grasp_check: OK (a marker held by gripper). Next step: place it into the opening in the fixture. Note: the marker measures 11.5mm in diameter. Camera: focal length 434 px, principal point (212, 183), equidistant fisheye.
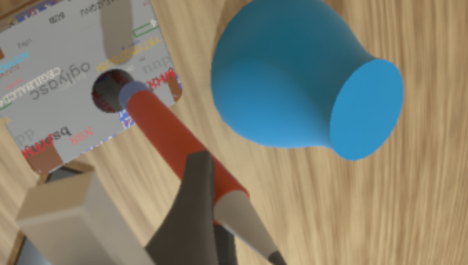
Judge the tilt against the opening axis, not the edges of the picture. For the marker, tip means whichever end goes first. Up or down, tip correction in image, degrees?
Down 7°
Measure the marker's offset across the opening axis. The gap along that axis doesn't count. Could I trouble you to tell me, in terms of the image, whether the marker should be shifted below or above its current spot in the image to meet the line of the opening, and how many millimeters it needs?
Below, 1.2 mm
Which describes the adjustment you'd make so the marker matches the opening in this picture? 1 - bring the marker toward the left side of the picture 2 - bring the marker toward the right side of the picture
1
